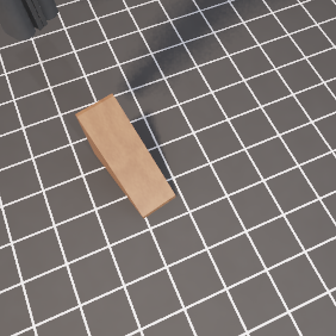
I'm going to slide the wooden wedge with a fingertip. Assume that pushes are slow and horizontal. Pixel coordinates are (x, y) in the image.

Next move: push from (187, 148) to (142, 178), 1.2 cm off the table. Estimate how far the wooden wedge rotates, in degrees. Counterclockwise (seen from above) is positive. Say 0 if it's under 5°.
-41
